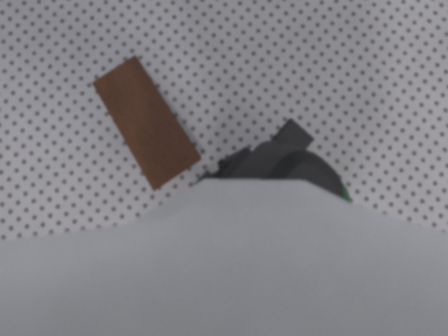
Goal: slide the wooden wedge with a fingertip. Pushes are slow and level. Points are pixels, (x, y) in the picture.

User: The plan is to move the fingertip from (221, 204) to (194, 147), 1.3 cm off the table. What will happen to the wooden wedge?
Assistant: It slides, and turns counterclockwise by about 15° (seen from above).
